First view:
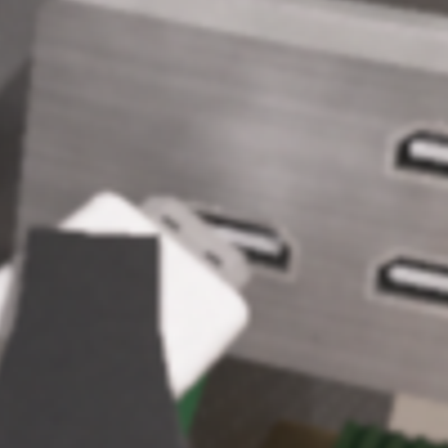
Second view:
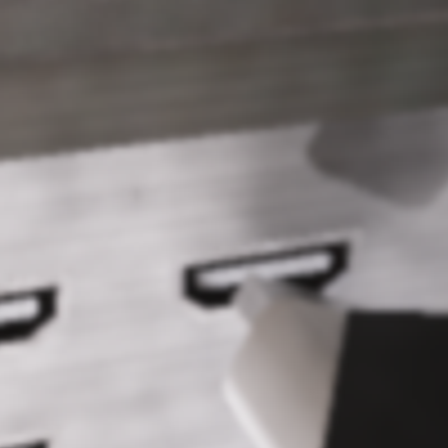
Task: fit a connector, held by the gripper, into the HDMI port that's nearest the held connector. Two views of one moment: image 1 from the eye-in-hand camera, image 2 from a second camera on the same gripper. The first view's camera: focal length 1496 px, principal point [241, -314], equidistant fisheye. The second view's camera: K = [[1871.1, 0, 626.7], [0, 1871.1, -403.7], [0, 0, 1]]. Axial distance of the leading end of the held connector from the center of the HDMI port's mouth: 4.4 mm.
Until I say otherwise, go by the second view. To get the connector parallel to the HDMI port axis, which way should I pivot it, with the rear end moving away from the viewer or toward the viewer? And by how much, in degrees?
away, 5 degrees
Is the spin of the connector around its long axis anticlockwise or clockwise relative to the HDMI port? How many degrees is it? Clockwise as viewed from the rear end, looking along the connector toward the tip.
clockwise, 28 degrees
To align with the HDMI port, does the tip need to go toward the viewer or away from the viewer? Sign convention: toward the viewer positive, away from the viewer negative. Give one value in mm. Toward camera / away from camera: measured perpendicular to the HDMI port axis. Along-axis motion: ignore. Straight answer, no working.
+2
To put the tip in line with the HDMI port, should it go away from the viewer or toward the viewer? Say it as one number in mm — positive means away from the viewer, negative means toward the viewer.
-2
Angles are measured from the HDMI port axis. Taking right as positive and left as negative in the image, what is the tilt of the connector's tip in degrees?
-9°
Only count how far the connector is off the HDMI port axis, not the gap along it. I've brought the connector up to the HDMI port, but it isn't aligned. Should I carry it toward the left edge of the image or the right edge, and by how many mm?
The left edge, 2 mm
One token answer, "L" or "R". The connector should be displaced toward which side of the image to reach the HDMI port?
L
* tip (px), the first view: [200, 238]
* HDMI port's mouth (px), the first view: [230, 239]
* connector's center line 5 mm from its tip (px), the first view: [179, 257]
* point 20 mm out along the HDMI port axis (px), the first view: [165, 299]
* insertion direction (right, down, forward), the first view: [0.32, 0.03, 0.95]
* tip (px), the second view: [303, 315]
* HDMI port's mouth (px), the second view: [266, 276]
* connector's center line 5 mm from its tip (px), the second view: [326, 345]
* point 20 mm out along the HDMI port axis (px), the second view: [333, 439]
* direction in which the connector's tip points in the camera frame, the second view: [-0.52, -0.16, 0.84]
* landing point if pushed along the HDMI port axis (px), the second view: [290, 283]
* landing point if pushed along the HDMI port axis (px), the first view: [213, 226]
